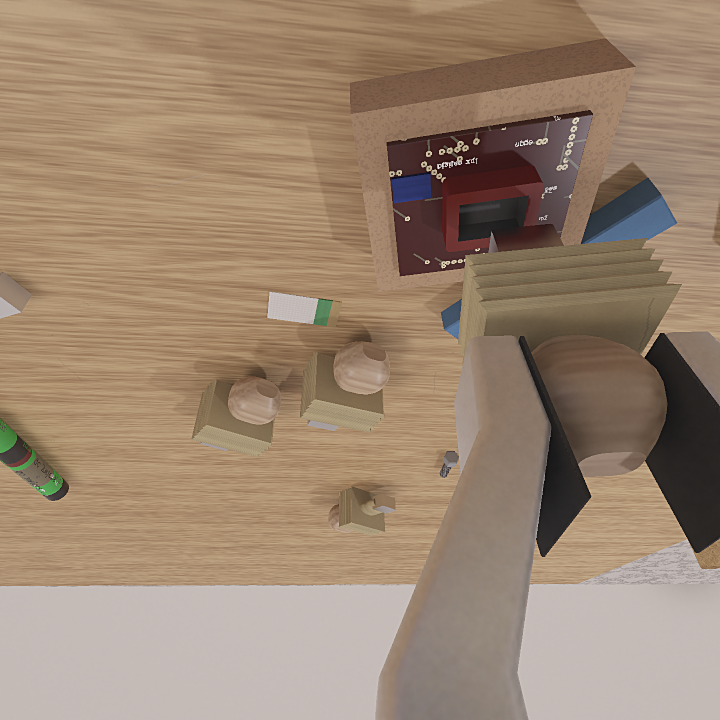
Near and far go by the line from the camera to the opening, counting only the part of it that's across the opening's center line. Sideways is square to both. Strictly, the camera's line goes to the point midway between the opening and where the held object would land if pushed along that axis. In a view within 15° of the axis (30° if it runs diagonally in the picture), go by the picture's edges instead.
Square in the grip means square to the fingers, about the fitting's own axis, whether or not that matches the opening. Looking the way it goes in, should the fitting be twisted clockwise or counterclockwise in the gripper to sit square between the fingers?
It should be twisted clockwise in the gripper.
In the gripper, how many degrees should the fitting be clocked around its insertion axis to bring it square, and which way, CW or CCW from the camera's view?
6° CW
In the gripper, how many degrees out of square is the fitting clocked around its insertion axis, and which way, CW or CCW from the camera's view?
6° CCW
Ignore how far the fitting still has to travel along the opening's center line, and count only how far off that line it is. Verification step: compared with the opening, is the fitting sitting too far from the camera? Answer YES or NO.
YES
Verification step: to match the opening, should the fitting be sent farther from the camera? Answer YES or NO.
NO
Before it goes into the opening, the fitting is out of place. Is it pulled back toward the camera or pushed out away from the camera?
Pushed out
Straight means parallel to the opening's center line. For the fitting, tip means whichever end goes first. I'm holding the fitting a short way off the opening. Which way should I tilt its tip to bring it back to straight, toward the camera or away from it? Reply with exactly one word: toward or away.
toward
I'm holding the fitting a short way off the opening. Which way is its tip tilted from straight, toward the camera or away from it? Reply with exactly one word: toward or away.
away
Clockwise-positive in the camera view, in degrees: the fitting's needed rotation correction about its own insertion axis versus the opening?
-2°
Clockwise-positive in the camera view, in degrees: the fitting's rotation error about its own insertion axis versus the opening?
2°
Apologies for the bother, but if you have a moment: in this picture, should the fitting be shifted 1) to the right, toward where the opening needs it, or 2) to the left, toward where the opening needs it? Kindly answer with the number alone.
2
